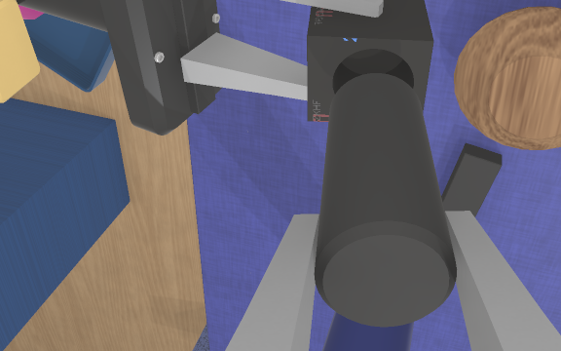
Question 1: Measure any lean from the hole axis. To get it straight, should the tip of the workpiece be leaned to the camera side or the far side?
Lean it 8° to the camera side.
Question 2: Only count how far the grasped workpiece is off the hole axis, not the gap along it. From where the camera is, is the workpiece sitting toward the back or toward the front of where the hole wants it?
front
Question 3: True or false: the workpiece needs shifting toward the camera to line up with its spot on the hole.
False
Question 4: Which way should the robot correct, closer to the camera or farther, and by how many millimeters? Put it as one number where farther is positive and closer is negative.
+6.1 mm
